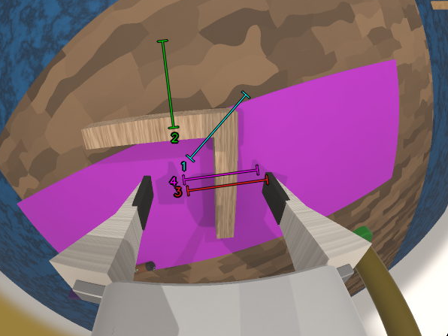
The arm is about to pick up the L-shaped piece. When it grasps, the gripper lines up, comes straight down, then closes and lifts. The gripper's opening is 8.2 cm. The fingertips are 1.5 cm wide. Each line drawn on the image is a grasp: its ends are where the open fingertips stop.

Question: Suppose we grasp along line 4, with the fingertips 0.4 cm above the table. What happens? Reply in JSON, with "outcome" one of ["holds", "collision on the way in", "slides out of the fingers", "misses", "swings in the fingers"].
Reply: {"outcome": "holds"}
